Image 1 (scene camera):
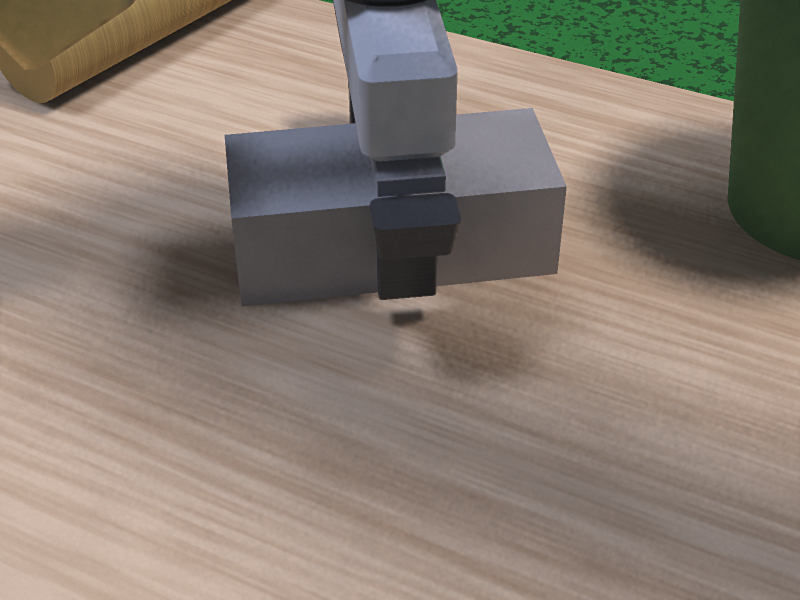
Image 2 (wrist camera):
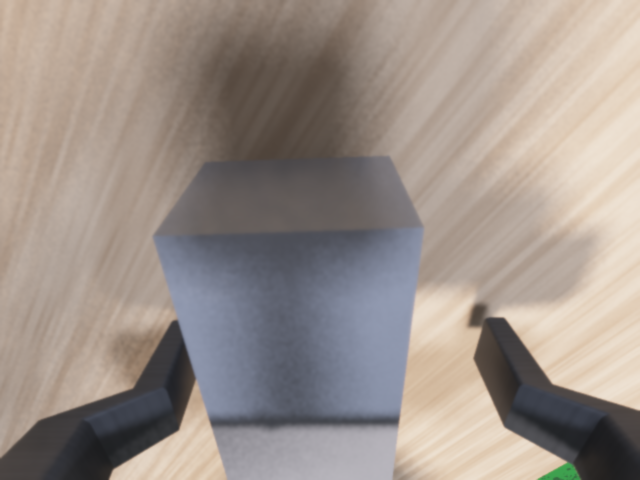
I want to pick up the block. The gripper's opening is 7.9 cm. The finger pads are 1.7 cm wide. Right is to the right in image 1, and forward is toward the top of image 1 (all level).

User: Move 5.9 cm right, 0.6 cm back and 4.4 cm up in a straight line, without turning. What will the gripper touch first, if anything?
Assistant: Nothing
